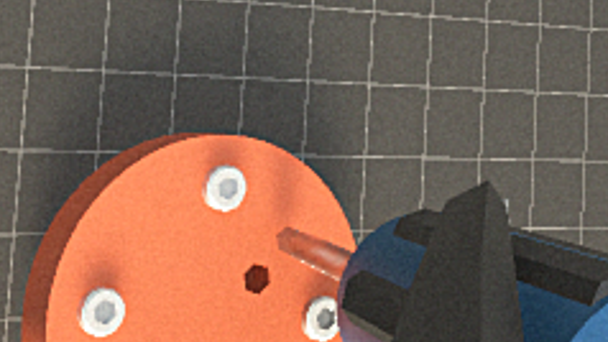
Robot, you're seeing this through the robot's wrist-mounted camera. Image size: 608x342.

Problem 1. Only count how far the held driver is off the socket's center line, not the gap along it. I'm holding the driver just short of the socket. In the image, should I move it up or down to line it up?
down
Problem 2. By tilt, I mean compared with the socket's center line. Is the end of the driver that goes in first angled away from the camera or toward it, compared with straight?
away
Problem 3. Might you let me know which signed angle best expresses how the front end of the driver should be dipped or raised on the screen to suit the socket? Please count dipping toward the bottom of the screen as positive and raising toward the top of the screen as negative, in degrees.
+4°
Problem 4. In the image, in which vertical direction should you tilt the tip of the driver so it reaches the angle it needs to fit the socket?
Down
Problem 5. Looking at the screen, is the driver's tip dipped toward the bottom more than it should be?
No
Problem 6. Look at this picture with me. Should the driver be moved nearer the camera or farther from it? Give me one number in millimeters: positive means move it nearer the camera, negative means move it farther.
+3 mm
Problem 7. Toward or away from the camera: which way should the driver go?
Toward the camera
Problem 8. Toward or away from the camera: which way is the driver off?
Away from the camera
